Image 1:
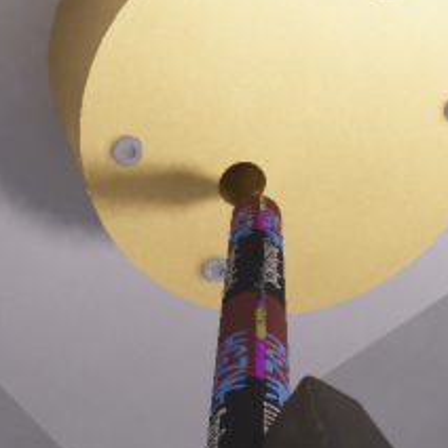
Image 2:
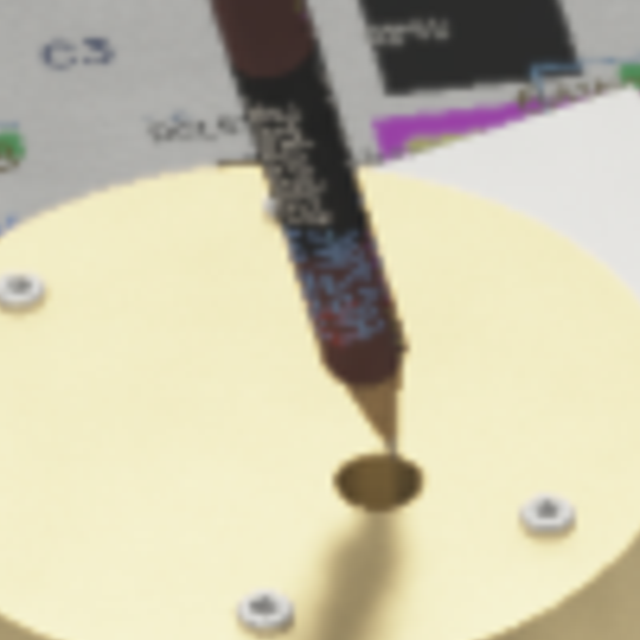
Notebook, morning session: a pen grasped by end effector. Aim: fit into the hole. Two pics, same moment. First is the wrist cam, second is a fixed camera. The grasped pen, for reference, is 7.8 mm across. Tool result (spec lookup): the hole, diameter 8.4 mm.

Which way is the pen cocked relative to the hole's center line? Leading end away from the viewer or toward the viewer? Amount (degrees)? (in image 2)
Away, 16 degrees

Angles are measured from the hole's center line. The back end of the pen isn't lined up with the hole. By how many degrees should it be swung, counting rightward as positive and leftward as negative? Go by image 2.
+10°

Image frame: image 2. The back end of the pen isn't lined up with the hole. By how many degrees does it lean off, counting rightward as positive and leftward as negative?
-10°

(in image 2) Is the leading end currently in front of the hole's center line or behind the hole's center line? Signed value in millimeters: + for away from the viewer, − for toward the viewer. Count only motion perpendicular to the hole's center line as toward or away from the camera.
2.2
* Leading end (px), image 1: (257, 192)
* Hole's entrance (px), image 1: (242, 184)
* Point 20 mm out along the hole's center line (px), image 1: (277, 231)
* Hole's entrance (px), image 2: (379, 481)
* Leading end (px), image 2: (395, 455)
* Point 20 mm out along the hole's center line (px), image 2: (377, 305)
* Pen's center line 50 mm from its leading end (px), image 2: (295, 123)
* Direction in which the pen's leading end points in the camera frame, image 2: [0.16, 0.62, 0.77]
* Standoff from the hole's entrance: 1.2 mm
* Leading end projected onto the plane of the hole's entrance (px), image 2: (395, 465)
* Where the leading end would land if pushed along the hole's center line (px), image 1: (255, 190)

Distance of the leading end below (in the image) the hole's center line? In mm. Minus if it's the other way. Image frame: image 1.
1.4

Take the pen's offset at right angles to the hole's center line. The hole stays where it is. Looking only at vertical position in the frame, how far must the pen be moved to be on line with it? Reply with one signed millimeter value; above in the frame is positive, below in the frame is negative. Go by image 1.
+1.4 mm

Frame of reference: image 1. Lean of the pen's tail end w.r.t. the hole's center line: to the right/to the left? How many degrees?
Left, 16 degrees

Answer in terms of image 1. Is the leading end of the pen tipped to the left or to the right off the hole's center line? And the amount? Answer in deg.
Right, 16 degrees
